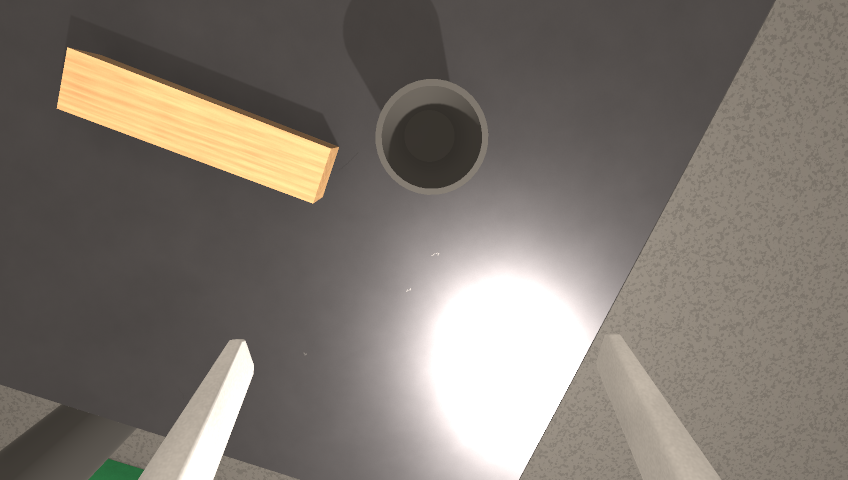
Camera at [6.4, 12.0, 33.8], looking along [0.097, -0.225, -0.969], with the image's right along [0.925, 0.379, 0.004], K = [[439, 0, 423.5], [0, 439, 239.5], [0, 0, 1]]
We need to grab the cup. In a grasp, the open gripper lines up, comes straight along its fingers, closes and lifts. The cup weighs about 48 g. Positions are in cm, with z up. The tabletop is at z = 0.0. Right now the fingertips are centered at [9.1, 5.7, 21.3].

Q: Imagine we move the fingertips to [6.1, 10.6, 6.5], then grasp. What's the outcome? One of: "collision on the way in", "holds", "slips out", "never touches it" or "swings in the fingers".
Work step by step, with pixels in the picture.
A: Open fingertips: [318, 149] and [498, 146]
Their height above the table: 6.5 cm
Way in: clear.
The fingers overlap it by 2.5 cm from their tips.
Width at the pads: 6.2 cm
Once gripped, the pads press on it head-on.
Weight: about 48 g
Center of mass: [430, 137]
The pads can hold that.
Answer: holds

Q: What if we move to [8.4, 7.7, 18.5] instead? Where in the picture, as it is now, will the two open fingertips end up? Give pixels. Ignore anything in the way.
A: [277, 264] and [578, 260]

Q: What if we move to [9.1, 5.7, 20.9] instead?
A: [254, 348] and [595, 343]
